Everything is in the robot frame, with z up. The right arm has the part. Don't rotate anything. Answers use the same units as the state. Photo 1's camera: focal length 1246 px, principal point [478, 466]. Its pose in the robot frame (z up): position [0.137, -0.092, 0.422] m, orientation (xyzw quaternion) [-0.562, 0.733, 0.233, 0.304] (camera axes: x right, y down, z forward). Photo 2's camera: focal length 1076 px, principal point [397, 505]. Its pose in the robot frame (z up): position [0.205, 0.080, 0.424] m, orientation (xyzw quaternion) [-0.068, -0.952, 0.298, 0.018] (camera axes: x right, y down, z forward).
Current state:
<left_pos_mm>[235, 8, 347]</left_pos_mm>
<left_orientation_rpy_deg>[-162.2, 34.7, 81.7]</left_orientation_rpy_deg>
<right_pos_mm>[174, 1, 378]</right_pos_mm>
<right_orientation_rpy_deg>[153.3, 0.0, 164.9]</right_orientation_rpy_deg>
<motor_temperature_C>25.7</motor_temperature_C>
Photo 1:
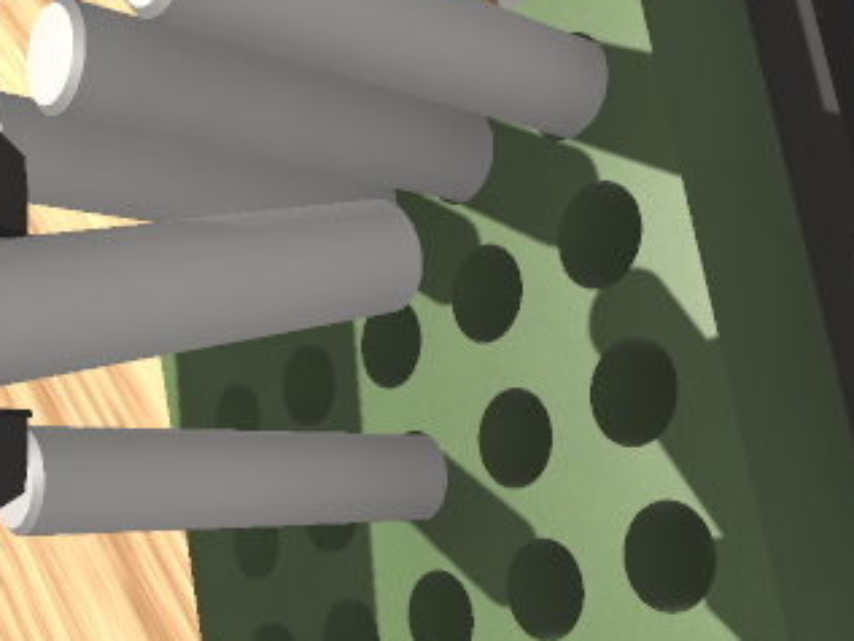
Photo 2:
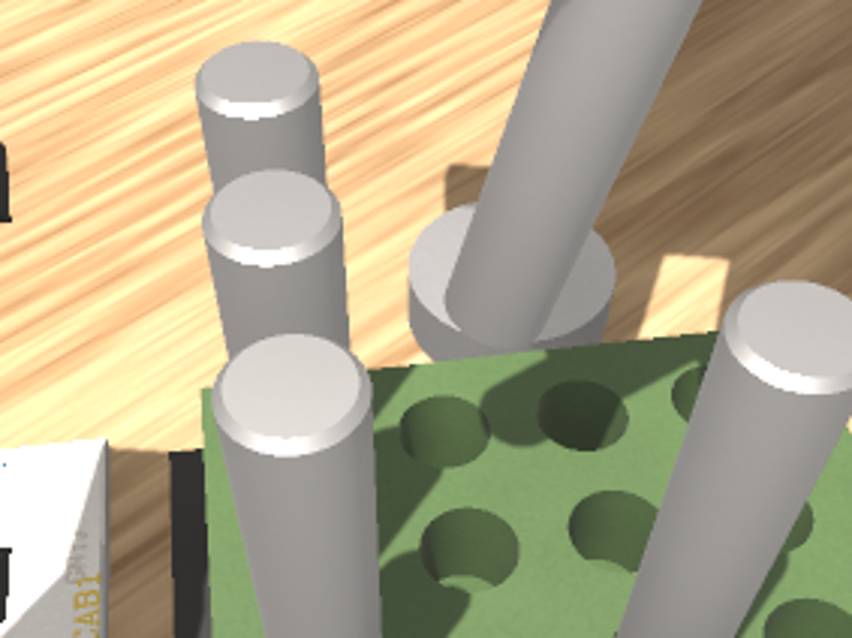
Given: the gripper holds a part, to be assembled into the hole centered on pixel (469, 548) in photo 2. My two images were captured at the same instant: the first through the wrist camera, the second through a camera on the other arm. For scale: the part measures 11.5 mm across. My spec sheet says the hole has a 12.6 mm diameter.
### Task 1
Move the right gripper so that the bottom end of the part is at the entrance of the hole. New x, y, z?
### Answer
[178, 14, 350]
